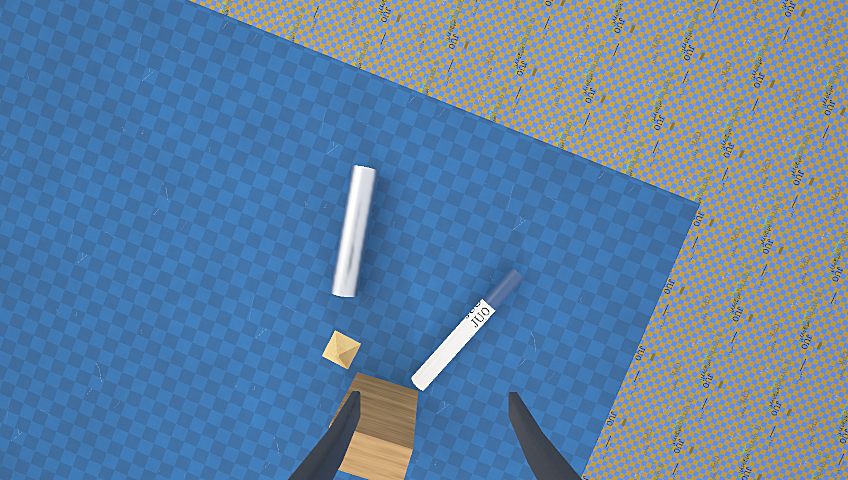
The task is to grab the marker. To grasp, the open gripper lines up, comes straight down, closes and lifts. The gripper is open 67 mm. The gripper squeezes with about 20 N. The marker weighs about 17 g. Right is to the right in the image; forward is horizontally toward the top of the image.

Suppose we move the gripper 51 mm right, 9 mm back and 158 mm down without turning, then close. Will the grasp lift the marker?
No.

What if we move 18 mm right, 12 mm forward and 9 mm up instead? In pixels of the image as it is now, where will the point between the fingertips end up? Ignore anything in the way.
[476, 388]

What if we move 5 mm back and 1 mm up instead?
[434, 416]

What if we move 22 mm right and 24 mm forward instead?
[483, 353]

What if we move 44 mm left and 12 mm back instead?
[338, 430]

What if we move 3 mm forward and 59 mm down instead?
[433, 351]

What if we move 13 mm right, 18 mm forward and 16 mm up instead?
[467, 382]

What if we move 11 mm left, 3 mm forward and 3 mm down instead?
[410, 393]
